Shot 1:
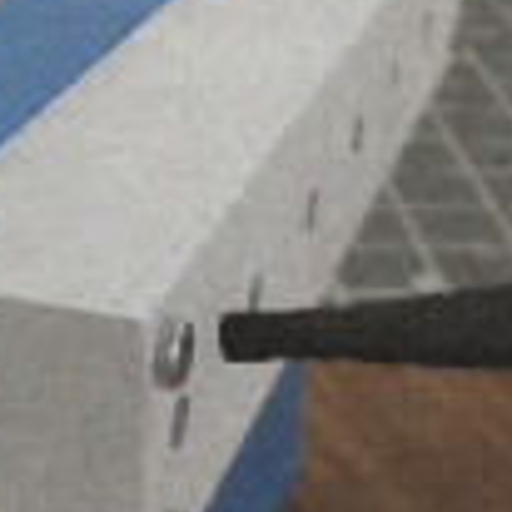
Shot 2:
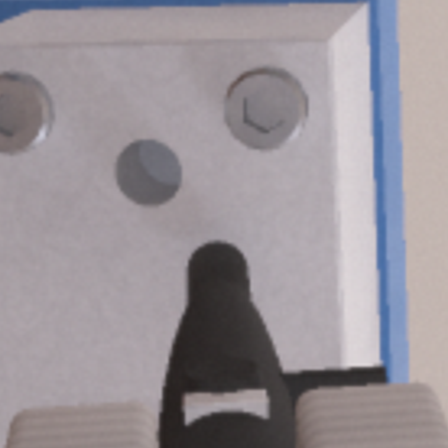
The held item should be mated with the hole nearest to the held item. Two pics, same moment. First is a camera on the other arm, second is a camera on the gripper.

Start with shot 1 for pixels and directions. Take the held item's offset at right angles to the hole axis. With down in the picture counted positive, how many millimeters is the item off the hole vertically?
-8.7 mm
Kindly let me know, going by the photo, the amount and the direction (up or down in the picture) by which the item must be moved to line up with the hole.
Down, 8.7 mm
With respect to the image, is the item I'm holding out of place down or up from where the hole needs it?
up
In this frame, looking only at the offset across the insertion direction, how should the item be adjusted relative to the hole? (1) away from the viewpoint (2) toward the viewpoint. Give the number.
2
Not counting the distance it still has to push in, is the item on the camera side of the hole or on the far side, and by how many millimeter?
On the far side, 3.9 mm.
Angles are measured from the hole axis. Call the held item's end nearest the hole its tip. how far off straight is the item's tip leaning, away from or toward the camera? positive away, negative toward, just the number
+3.2°
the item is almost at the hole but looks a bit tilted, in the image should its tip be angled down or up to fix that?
its tip should be angled up.
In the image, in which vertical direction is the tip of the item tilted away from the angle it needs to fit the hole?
Down
